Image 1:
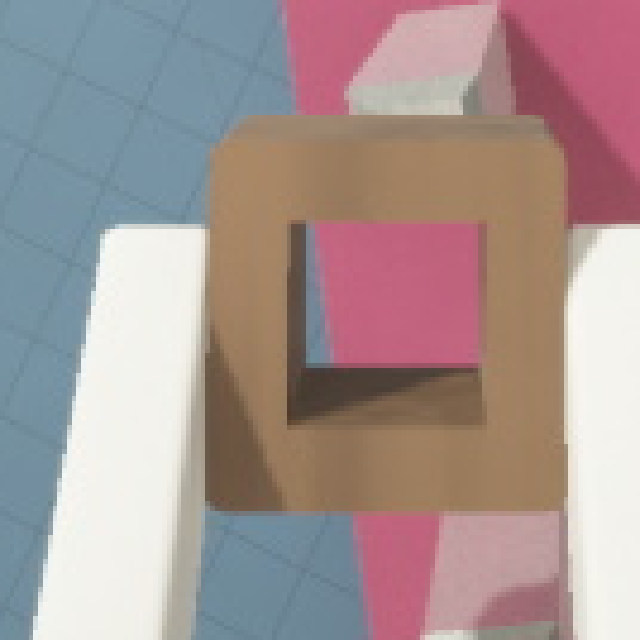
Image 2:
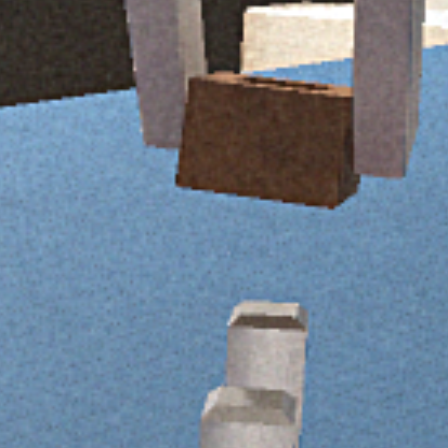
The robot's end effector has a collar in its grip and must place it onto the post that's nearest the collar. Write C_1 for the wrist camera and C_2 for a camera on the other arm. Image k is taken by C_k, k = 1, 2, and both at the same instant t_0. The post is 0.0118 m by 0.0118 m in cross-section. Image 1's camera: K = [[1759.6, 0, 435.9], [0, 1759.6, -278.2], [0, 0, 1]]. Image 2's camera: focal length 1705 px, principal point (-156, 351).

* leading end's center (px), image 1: (392, 276)
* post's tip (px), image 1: (420, 152)
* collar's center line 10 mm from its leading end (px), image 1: (389, 304)
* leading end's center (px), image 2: (268, 190)
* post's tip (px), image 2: (269, 308)
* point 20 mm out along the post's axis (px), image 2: (277, 183)
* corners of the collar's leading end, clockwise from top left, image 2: (172, 186), (208, 172), (358, 193), (335, 209)
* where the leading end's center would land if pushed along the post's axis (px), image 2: (260, 316)
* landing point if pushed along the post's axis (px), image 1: (414, 212)
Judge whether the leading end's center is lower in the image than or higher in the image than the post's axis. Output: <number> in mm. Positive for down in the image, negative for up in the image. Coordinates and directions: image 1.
5
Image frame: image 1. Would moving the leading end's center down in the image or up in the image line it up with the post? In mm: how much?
up, 5 mm
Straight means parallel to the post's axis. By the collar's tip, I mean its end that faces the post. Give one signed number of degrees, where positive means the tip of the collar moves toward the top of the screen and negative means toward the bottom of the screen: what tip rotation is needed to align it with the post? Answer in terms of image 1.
4
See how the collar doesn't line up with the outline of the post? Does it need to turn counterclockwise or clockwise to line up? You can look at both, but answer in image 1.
counterclockwise
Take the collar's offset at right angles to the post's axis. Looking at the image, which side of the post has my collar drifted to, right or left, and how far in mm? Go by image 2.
Left, 1 mm
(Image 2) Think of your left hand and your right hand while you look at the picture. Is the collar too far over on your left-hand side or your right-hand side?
It's too far over on the left-hand side.
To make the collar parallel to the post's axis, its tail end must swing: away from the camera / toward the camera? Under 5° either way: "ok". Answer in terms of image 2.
ok
